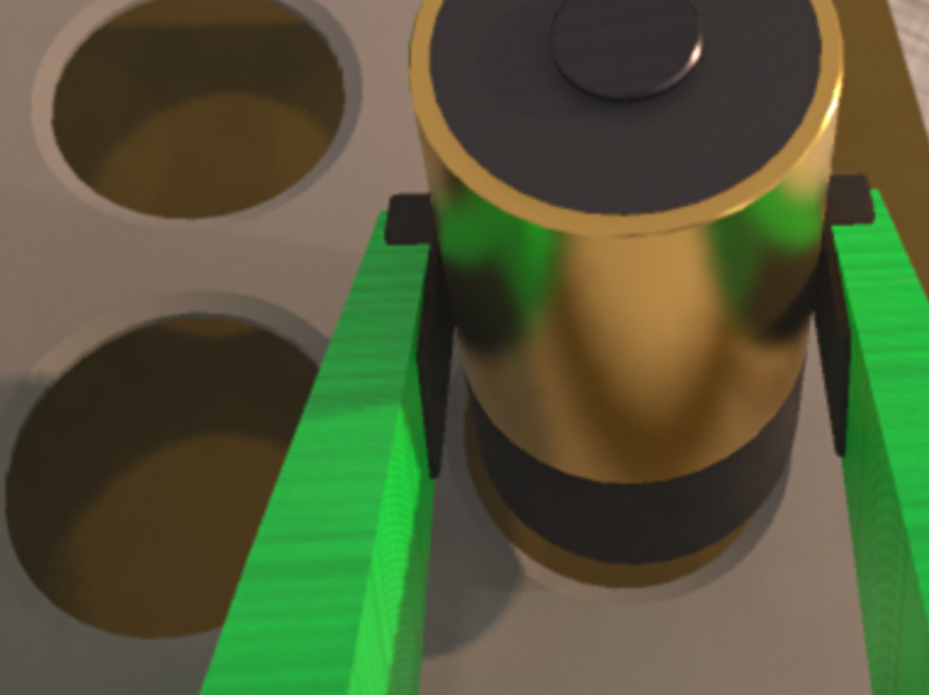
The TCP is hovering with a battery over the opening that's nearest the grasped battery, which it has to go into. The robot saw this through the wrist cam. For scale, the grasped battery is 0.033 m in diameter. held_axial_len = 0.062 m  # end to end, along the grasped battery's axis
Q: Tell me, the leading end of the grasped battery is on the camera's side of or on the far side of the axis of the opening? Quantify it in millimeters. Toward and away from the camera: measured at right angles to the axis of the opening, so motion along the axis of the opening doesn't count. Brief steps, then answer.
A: Tip at (637, 401), opening at (621, 423)
Gap along the axis ≈ 10.1 mm
Pushed straight in, it lands at (622, 443)
Its miss has a component of 18.5 px towards the camera
Scale that way ≈ 8.95 px/mm
Offset = 18.5 / 8.95 = 2.1 mm
=> Camera's side, 2.1 mm

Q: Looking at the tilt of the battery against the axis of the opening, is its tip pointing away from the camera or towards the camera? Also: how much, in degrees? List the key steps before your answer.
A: Tip at (637, 401)
50 mm back along its center line: (629, 124)
If it were straight, that would be at (732, 124)
The difference has a component of 29.2 px towards the camera
At about 10.18 px/mm, that's 29.2 / 10.18 = 2.9 mm
Its rear end leans asin(2.9 / 50) = 3° that way, so its tip points away from the camera
=> Away, 3°

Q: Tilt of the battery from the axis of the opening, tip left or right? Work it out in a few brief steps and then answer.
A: Tip at (637, 401)
50 mm back along its center line: (629, 124)
If it were straight, that would be at (732, 124)
The difference has a component of 97.1 px left
At about 12.35 px/mm, that's 97.1 / 12.35 = 7.9 mm
Its rear end leans asin(7.9 / 50) = 9° that way, so its tip points right
=> Right

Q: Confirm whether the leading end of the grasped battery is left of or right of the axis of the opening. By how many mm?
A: Right, 0.8 mm

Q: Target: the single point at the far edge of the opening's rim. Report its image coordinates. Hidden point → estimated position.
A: (666, 292)

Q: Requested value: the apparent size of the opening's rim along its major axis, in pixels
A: 312 px

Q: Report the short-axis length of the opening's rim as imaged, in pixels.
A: 296 px

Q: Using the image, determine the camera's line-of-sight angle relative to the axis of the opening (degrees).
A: 26°

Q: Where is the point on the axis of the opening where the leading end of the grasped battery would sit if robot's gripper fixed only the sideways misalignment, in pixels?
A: (636, 380)

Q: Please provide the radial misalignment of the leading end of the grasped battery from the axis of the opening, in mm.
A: 2.2 mm
